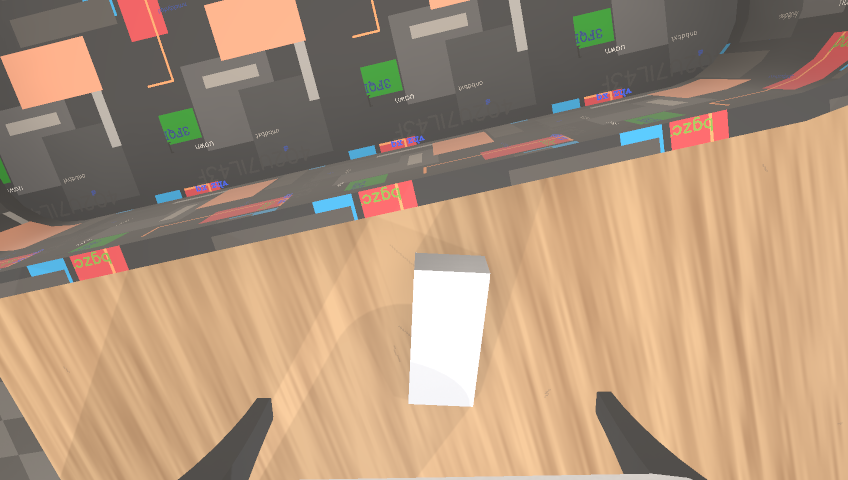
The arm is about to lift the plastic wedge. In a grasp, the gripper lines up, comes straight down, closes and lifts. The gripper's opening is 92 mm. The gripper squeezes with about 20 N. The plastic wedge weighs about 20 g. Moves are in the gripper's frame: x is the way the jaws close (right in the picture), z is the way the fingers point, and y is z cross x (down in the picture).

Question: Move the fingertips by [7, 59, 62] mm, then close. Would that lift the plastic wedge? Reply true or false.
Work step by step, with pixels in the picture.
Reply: Open fingertips: [341, 444] and [559, 440]
Their height above the table: 10 mm
Way in: clear.
Between the pads: nothing. They close 35 mm to the side of it.
Answer: false

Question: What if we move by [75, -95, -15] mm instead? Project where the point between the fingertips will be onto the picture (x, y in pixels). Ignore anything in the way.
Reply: [785, 37]
